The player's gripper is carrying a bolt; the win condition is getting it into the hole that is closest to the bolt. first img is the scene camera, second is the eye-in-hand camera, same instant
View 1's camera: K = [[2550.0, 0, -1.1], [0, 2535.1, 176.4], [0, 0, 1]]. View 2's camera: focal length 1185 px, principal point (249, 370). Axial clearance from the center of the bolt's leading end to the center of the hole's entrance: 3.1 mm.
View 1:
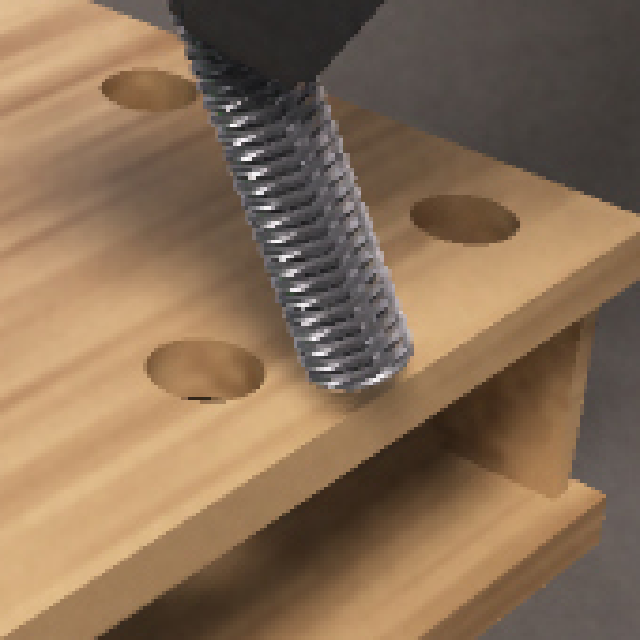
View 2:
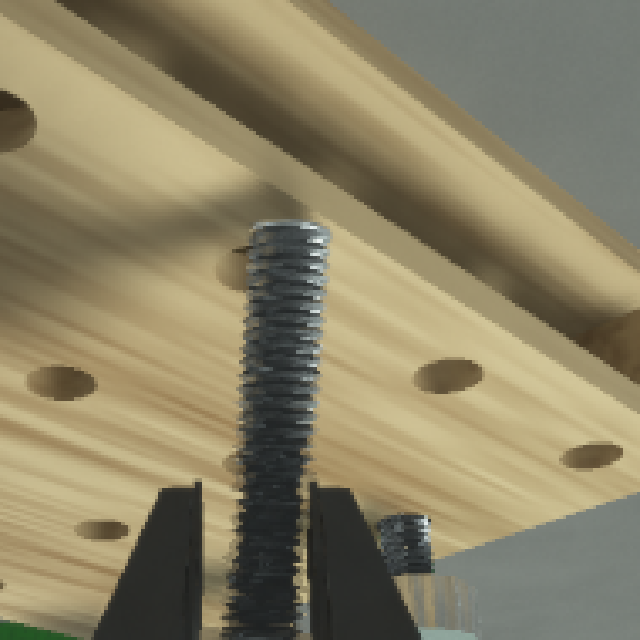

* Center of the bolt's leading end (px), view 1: (361, 364)
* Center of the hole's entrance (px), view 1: (205, 369)
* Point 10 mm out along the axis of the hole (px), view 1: (213, 271)
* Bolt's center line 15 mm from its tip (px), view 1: (307, 216)
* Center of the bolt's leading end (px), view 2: (291, 228)
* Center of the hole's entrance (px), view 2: (255, 270)
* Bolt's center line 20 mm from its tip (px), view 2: (278, 398)
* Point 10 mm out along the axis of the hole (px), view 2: (258, 337)
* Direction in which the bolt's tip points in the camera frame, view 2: [0.08, -0.99, 0.12]
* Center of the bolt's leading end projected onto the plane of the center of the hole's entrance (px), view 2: (290, 206)
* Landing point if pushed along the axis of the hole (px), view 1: (358, 394)
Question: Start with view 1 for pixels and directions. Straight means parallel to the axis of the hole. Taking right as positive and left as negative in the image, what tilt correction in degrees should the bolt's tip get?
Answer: -23°
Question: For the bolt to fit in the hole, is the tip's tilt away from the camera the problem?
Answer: No
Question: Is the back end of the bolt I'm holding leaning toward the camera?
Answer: No.
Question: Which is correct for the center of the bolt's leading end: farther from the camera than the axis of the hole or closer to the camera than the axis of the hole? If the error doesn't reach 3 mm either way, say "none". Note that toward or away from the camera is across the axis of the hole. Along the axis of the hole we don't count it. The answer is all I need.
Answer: none
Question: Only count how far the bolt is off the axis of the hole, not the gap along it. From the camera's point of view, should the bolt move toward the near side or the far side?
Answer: Toward the far side.
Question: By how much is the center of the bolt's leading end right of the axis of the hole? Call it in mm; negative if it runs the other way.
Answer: 13.5
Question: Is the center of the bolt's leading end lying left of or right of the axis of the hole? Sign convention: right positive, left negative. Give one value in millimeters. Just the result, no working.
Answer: 13.5
